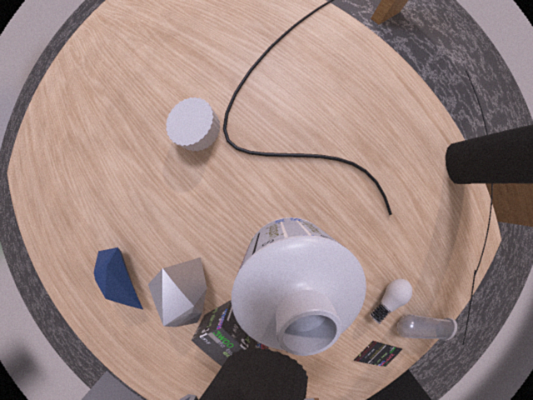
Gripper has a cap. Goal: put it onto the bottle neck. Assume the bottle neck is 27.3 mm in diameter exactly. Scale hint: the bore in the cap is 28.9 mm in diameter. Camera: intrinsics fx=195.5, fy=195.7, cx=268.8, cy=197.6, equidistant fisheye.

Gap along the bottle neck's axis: 10.2 mm
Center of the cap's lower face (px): [265, 376]
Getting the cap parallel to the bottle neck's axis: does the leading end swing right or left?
Left
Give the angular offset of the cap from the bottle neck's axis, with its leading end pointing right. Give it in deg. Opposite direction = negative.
11.6
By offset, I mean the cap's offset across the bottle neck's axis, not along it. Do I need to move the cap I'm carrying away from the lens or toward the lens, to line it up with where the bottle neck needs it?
I need to move it toward the lens.
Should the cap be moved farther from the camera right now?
No
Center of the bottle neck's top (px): [310, 335]
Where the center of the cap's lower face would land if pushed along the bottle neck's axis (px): [265, 359]
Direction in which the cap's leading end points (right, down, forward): [0.22, 0.05, 0.98]
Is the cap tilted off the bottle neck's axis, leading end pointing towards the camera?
No
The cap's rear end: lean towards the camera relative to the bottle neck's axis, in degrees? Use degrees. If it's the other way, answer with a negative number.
5.9
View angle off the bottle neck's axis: 43.7°
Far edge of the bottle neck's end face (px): [310, 355]
